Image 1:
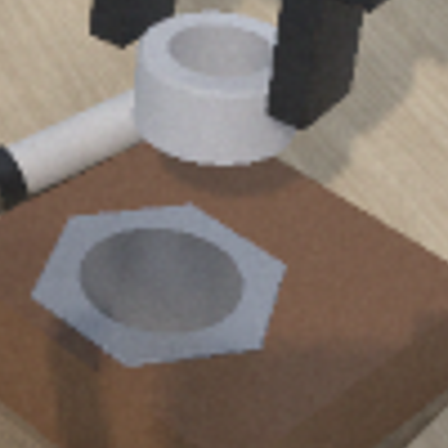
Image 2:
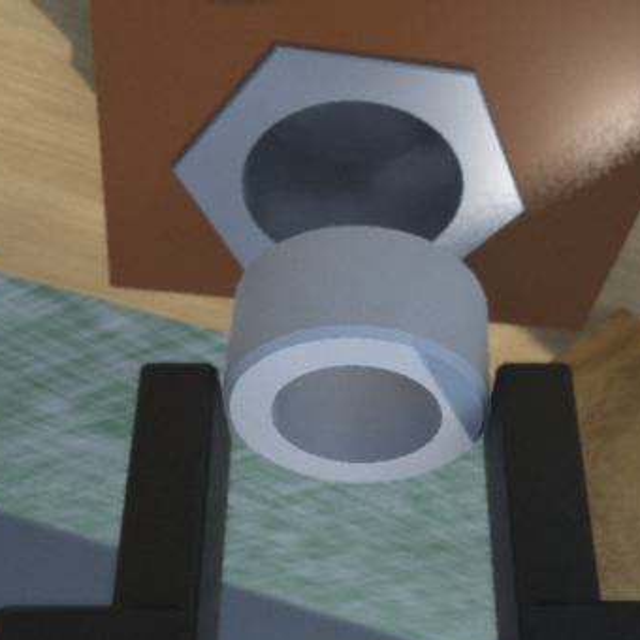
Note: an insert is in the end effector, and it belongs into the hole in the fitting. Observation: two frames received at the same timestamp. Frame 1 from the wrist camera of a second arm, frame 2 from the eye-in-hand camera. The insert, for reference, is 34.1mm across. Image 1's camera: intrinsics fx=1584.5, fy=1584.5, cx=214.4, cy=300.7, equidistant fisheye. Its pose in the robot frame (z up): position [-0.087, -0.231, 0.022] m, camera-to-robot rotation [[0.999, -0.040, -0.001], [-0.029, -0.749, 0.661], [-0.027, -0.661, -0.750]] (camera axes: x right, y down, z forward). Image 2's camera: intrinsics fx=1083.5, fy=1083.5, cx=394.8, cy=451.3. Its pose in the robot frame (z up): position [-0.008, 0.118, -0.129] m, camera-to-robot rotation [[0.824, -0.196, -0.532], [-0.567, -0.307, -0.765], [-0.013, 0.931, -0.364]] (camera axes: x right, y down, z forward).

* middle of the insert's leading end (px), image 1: (214, 119)
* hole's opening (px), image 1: (161, 278)
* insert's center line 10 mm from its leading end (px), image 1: (218, 77)
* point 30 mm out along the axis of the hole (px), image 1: (174, 166)
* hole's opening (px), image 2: (353, 190)
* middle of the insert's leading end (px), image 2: (361, 316)
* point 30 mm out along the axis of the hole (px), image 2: (353, 335)
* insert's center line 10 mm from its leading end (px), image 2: (358, 375)
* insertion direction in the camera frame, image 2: [-0.02, -0.84, 0.54]
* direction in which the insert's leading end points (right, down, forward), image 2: [0.02, -0.84, 0.54]
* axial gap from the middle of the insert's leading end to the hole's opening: 36.4 mm
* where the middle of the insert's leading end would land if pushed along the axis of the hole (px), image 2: (359, 132)
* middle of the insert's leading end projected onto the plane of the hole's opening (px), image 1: (196, 255)
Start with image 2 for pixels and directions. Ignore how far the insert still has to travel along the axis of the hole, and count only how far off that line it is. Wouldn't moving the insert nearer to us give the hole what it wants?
No
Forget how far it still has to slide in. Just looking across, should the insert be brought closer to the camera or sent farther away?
farther away
